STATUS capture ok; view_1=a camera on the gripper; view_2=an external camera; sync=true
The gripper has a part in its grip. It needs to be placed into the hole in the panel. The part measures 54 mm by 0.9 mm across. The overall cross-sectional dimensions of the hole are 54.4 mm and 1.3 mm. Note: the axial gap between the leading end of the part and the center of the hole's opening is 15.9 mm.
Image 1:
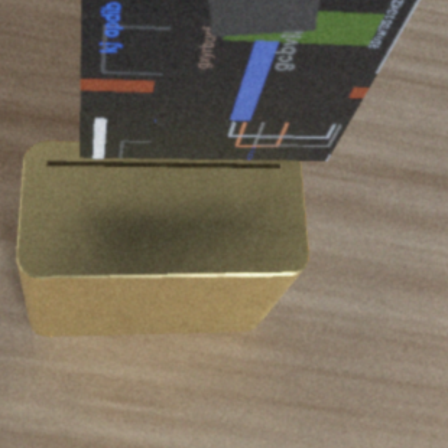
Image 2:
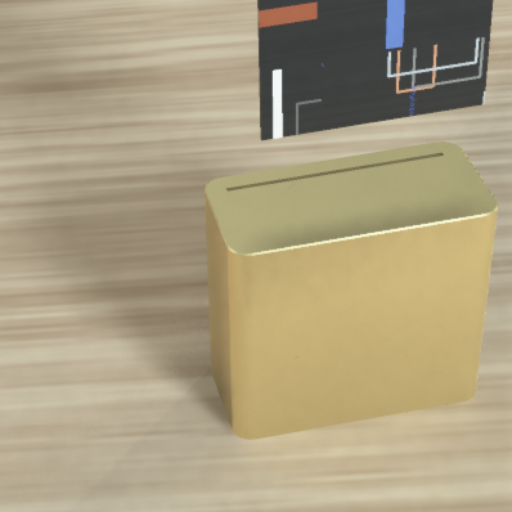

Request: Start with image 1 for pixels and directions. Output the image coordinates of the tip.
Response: (206, 158)

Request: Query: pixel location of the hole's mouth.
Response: (166, 164)

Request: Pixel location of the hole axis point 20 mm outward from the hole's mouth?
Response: (174, 129)

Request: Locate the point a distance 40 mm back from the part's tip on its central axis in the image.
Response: (235, 61)

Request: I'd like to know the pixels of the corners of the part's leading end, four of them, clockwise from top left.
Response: (86, 154), (320, 158), (321, 161), (85, 158)

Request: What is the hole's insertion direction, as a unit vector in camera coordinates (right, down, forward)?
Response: [-0.19, 0.48, 0.86]

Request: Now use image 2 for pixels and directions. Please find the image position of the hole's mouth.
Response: (335, 171)

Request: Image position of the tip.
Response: (373, 122)

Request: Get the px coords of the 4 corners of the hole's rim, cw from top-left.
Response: (229, 187), (437, 153), (439, 156), (231, 190)

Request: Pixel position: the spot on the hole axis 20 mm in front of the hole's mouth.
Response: (337, 101)

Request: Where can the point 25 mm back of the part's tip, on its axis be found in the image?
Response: (376, 24)

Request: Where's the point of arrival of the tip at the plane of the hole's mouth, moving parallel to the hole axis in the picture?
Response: (370, 178)

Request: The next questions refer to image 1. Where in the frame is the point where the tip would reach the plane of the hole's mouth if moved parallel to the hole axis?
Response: (197, 184)

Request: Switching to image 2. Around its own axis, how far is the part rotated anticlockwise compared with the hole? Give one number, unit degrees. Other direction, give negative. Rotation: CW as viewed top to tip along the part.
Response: 0

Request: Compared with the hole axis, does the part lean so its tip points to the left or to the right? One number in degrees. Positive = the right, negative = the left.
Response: 1

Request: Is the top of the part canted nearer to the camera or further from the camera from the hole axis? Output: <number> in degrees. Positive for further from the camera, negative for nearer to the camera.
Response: 3

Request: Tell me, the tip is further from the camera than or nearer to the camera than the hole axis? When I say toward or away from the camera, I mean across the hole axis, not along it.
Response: Nearer

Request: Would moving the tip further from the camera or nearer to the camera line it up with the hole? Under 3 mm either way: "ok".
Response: ok
